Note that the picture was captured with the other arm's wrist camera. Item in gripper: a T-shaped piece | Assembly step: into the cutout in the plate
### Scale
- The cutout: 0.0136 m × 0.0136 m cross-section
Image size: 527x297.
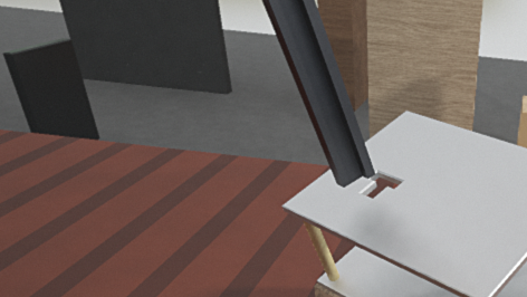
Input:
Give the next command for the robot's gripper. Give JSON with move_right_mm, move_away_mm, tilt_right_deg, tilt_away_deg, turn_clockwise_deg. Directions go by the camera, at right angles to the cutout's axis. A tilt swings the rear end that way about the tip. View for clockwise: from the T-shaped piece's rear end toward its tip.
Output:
{"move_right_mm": 8.1, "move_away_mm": 7.1, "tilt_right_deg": 3, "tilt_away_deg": -8, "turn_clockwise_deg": -9}

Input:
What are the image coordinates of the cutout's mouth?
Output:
(378, 185)

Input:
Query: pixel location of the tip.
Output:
(353, 178)

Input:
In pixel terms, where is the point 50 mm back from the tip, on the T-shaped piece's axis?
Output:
(299, 36)

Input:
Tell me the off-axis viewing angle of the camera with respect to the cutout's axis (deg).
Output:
54°

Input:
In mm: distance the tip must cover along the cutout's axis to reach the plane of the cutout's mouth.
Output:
11.0 mm

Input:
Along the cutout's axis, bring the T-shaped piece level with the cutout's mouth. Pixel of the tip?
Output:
(361, 201)
